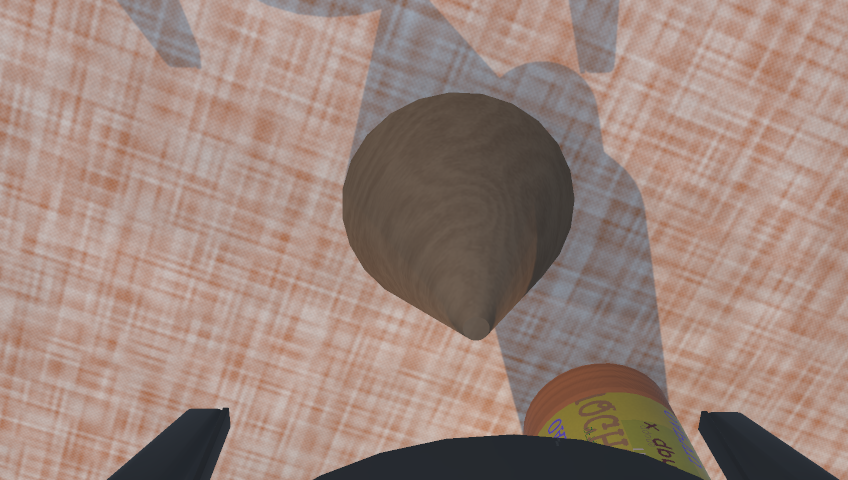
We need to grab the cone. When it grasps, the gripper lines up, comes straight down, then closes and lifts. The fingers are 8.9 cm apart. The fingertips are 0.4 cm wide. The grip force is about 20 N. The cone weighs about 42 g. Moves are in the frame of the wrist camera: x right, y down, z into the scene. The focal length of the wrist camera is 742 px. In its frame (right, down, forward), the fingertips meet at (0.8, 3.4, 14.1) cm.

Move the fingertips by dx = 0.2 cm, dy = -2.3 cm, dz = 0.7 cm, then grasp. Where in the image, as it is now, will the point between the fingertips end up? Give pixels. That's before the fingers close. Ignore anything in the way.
(472, 295)

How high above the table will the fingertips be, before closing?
5.2 cm

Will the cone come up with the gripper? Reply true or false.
true

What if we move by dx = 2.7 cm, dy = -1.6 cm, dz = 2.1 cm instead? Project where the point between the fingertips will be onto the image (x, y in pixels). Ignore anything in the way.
(584, 323)

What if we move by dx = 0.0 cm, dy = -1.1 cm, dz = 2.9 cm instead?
(458, 340)

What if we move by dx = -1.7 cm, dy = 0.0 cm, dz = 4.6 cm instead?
(387, 374)

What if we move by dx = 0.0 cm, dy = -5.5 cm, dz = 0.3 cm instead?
(464, 130)

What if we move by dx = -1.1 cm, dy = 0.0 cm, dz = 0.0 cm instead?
(409, 418)

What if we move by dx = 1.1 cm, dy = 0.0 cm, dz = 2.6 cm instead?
(508, 390)

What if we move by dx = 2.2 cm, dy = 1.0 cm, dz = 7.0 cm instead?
(529, 393)
